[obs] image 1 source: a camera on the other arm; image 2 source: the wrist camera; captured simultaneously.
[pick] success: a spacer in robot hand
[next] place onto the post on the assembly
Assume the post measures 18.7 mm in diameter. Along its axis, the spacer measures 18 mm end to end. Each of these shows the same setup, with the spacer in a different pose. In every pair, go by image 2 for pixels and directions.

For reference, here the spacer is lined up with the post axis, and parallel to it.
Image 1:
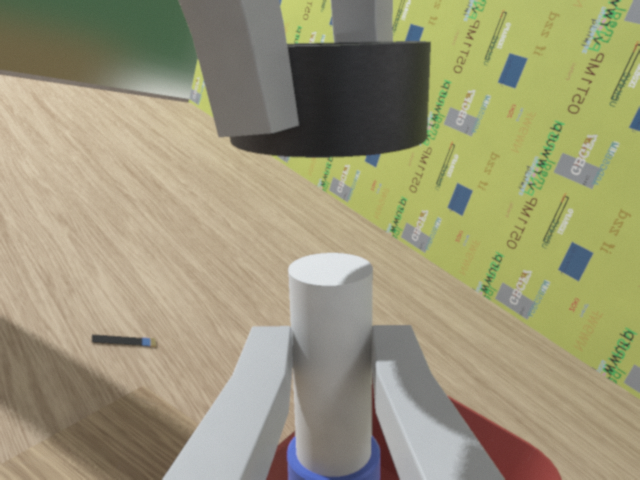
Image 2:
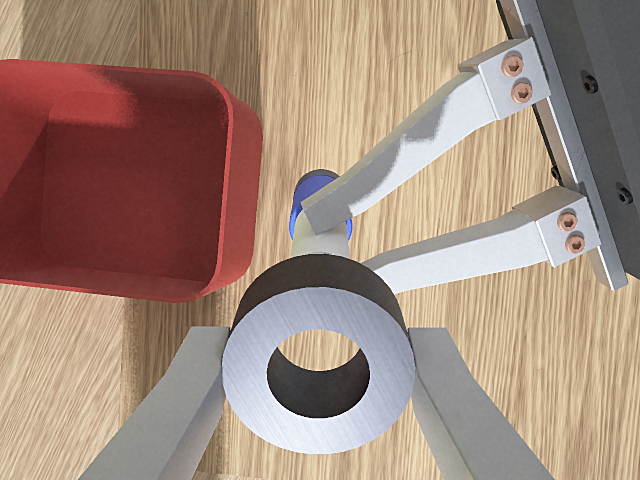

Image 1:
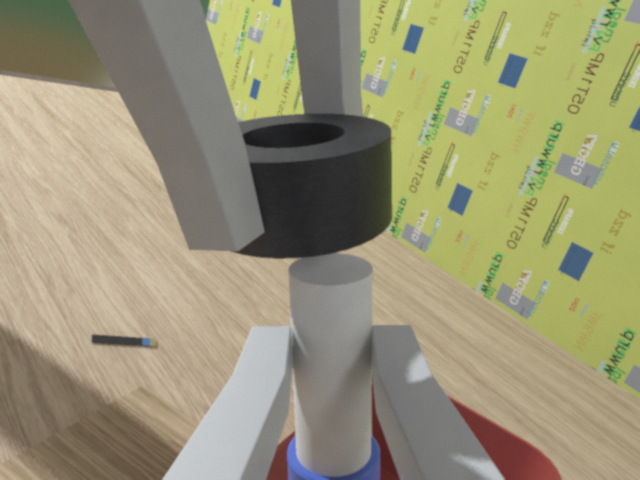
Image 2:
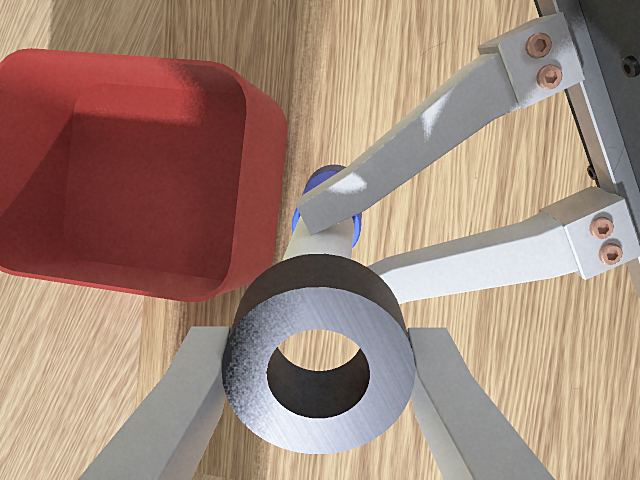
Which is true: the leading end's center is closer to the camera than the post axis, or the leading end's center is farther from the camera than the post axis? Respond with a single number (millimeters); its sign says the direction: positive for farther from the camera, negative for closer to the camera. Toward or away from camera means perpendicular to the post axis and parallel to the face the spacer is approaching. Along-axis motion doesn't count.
5
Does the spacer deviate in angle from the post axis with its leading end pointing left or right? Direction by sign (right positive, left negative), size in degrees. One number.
-5
